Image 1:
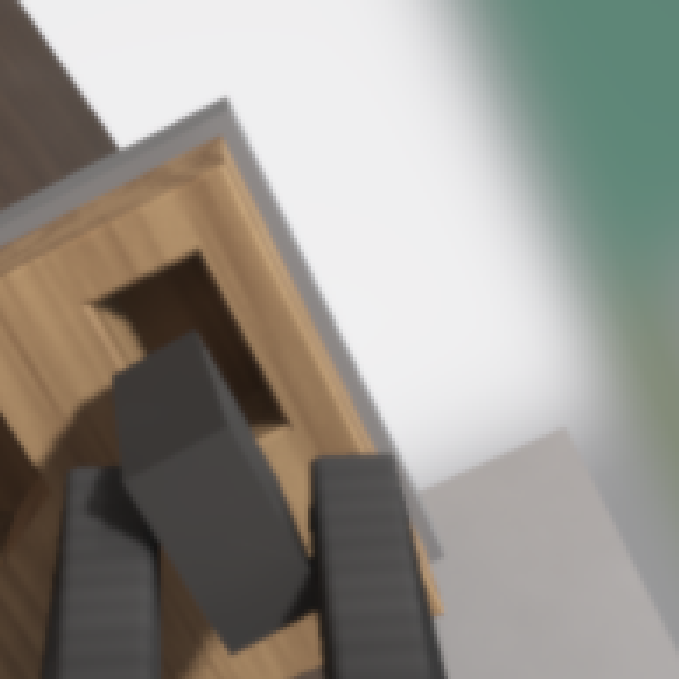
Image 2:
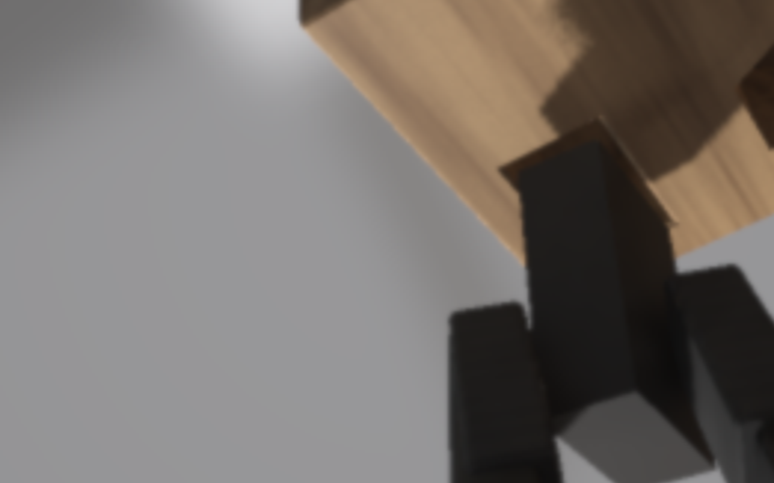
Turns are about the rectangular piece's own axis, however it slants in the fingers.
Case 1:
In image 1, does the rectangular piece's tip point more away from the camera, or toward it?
away
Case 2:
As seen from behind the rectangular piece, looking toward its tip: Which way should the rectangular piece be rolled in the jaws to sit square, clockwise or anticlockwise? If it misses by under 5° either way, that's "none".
clockwise
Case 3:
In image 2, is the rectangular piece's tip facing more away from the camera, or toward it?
away
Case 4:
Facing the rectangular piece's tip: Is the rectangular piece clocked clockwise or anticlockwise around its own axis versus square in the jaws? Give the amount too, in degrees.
25° clockwise
